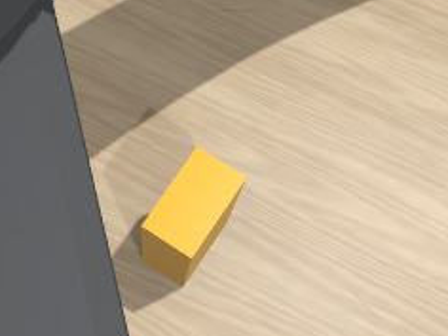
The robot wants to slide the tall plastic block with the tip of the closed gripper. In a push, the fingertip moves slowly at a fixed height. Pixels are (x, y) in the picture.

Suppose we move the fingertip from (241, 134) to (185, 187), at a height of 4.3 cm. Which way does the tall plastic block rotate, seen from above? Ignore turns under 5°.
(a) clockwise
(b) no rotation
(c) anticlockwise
c
